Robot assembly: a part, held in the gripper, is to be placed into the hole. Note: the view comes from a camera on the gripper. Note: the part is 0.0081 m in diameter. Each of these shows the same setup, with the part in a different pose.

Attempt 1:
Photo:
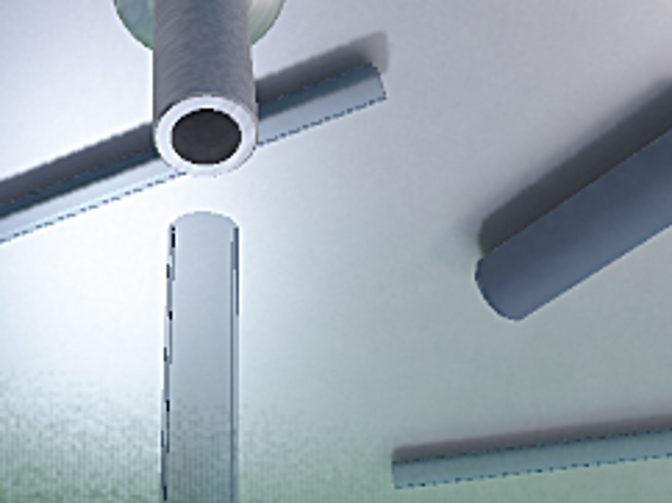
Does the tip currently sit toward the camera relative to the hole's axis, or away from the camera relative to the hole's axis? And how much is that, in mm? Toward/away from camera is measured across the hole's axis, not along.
1.9 mm away
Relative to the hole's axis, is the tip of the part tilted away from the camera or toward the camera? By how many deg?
16° toward
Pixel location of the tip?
(203, 229)
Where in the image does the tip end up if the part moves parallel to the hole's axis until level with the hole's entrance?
(200, 150)

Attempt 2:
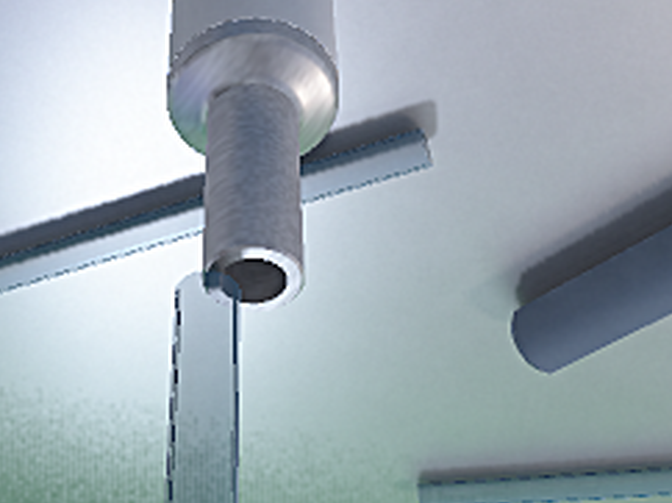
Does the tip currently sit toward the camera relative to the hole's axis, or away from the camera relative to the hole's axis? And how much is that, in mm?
0.2 mm toward
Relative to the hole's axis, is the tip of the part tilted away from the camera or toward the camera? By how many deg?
0°
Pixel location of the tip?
(207, 291)
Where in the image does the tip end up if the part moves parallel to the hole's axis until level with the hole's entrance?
(208, 279)

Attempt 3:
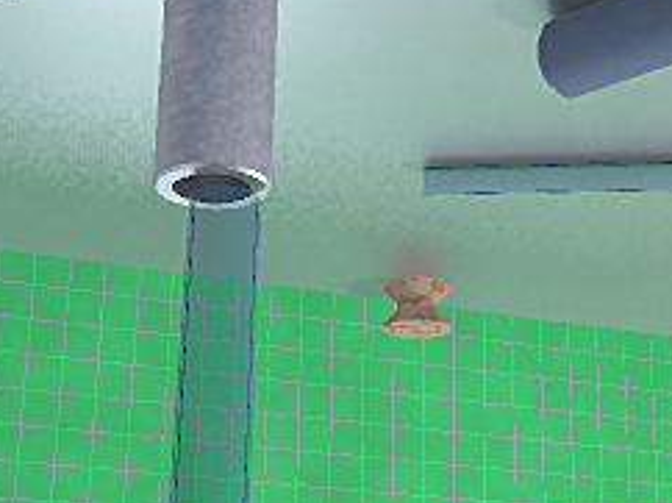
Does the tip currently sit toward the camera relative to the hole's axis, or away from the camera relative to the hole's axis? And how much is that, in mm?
0.1 mm toward
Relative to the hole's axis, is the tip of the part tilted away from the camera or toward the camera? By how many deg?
5° away
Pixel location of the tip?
(225, 202)
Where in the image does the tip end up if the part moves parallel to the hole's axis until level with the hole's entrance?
(226, 189)

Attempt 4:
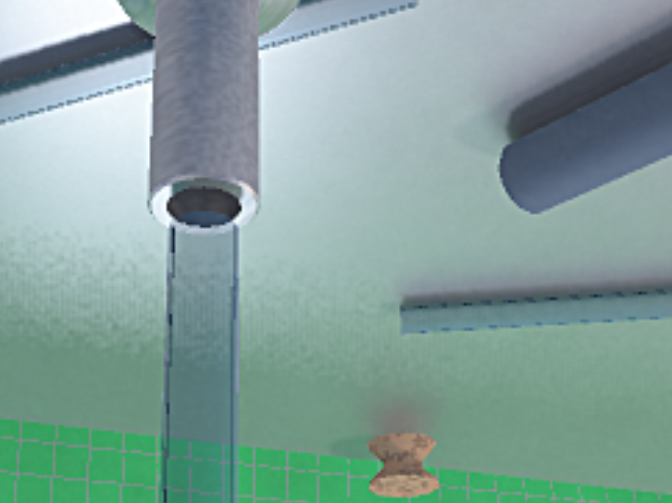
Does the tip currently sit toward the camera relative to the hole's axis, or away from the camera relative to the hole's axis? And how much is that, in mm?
0.3 mm away
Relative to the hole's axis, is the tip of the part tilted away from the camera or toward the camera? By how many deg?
0°
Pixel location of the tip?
(203, 229)
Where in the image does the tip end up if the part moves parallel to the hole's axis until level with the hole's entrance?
(203, 208)

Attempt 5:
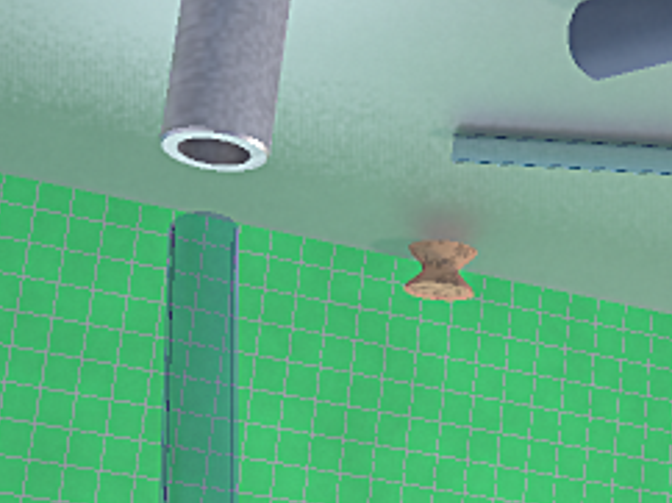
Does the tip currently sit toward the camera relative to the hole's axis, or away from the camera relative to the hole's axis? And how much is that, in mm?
0.0 mm
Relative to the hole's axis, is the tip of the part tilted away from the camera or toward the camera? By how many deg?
15° away
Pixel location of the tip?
(203, 229)
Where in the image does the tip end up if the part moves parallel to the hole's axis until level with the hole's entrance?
(214, 152)

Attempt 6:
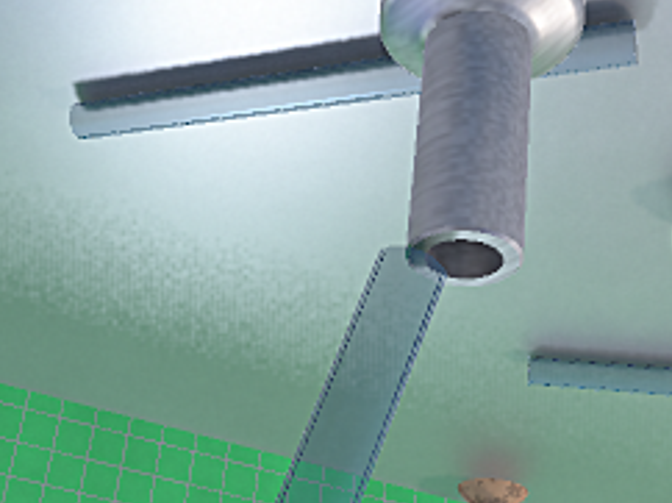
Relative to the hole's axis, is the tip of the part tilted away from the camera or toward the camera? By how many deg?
2° away
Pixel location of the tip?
(411, 267)
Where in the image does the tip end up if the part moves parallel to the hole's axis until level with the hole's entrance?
(412, 256)
